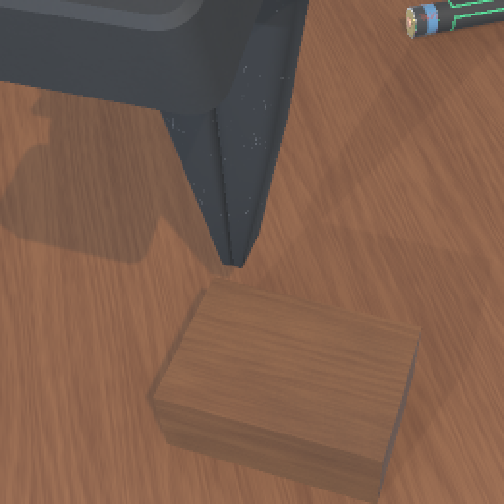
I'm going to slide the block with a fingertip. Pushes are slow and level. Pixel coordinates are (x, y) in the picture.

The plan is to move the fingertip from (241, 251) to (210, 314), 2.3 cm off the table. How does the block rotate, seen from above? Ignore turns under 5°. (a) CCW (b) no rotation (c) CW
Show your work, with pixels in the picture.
In the picture, it goes mostly down.
The center of mass is at (292, 386). Projected to the push's height, it's at (291, 371).
The push's line passes left of the center of mass.
Pushing down, left of the center of mass, turns it counterclockwise.
Answer: a
